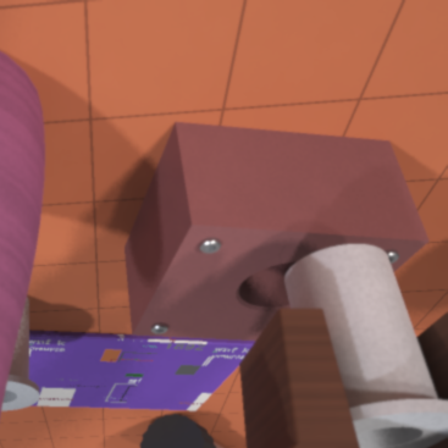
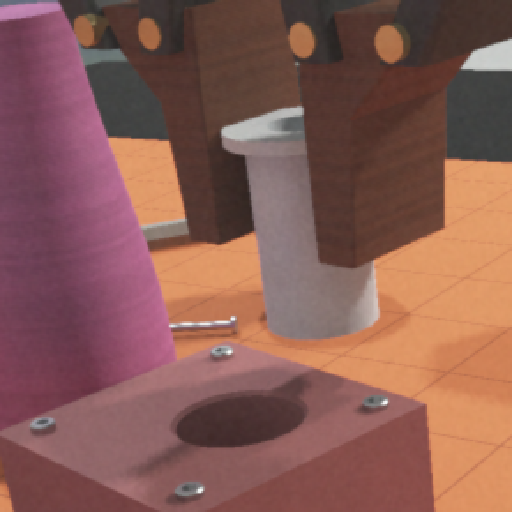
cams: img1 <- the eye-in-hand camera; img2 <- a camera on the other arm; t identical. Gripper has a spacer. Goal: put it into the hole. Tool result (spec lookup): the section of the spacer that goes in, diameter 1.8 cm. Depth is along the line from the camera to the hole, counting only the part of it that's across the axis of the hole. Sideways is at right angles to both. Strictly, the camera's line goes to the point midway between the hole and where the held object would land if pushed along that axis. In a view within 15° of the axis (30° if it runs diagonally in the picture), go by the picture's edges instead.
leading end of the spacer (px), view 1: (335, 271)
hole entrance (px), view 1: (285, 287)
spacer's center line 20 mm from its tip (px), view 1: (364, 371)
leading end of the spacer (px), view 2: (323, 319)
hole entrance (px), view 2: (239, 417)
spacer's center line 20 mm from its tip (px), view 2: (309, 197)
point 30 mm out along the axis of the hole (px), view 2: (212, 227)
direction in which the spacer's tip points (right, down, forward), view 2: [0.09, 0.89, 0.44]
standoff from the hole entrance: 0.0089 m
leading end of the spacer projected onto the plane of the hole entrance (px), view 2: (328, 371)
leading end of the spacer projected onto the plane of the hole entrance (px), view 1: (323, 232)

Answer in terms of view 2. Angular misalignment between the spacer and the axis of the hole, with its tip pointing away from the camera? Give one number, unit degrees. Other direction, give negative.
0

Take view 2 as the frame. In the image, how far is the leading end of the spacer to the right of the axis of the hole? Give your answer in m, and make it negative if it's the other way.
+0.0149

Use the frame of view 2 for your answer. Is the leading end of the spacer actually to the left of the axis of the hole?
no

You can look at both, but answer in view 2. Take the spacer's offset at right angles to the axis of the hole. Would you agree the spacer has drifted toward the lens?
No
